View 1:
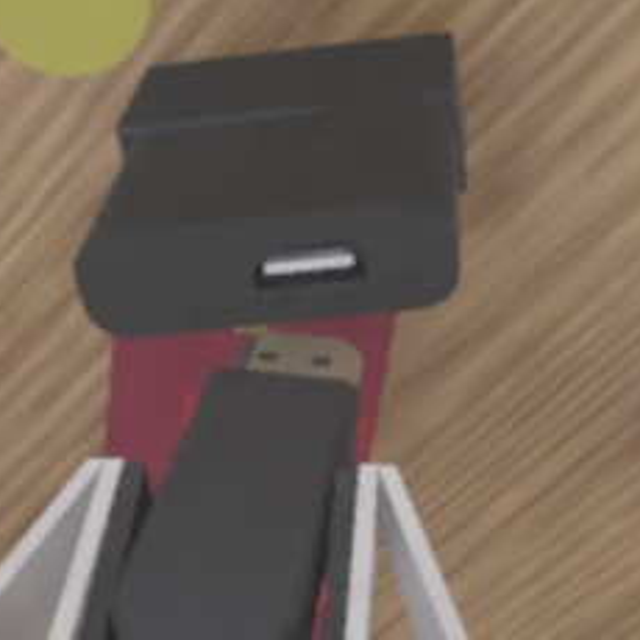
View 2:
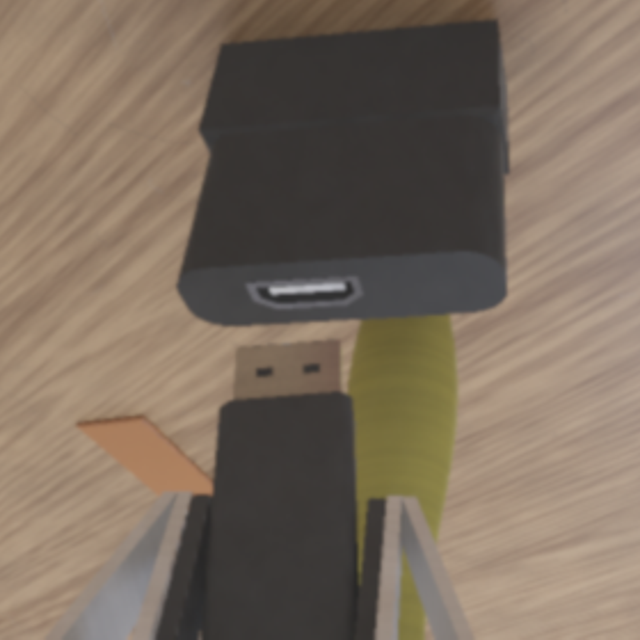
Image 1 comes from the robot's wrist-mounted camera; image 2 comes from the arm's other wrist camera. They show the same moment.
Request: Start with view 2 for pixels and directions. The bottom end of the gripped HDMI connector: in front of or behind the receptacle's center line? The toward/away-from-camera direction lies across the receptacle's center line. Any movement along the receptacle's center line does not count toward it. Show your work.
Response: View 2: tip at [290, 350], receptacle at [306, 293]
View 1: tip at [303, 349], receptacle at [308, 268]
Let g be the gap along the axis, d the offset away from view 2's camera, and s the offset to the right in view 2
s ≈ -1.2 mm
In view 2 it looks 7.9 mm out along the axis: 0.85 g + 0.53 d = 7.9
In view 1 it looks 9.2 mm out along the axis: 0.59 g - 0.8 d = 9.2
Solving: g = 11.3 mm, d = -3.2 mm
=> in front
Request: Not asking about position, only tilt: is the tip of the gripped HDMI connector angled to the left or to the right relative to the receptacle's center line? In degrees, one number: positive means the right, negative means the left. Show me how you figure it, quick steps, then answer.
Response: Tip at [290, 350]
30 mm back along its center line: [284, 581]
If it were straight, that would be at [255, 584]
The difference has a component of 28.3 px to the right
At about 8.73 px/mm, that's 28.3 / 8.73 = 3.2 mm
Its rear end leans asin(3.2 / 30) = 6° that way, so its tip points to the left
=> -6
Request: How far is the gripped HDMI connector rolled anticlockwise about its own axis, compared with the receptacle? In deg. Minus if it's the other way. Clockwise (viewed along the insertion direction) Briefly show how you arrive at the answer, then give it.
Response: Across its tip, its midline runs from [238, 354] to [341, 346]
Matched to the receptacle, that would run from [240, 358] to [340, 342]
So it's rolled about 9° clockwise
=> -9
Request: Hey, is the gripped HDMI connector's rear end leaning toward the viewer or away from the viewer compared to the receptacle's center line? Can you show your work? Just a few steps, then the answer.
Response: If it were straight, the gripped HDMI connector would be seen about 61° from end-on
It's seen about 59° from end-on
Its rear end leans 61 - 59 = 2° toward the viewer, so its tip points away from the viewer
=> toward
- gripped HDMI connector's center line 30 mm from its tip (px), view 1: [231, 564]
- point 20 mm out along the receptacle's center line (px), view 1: [288, 378]
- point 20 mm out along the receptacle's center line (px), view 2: [288, 422]
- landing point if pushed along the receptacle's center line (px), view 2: [300, 281]
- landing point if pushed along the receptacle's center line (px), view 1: [313, 289]
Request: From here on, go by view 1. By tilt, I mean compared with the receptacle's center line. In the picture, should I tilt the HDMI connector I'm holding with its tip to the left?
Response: Yes
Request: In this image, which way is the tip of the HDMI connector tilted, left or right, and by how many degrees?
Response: Right, 6 degrees
